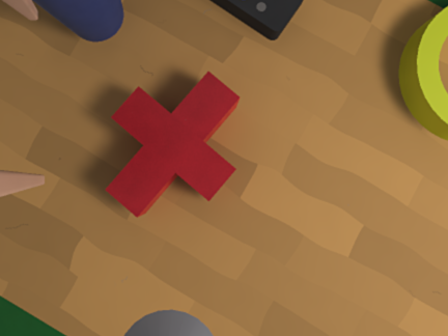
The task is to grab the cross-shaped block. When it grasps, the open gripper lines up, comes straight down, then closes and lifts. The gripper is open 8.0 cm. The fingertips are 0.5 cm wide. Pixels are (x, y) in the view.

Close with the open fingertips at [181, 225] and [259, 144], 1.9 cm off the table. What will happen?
It's held firmly, and lifts cleanly.
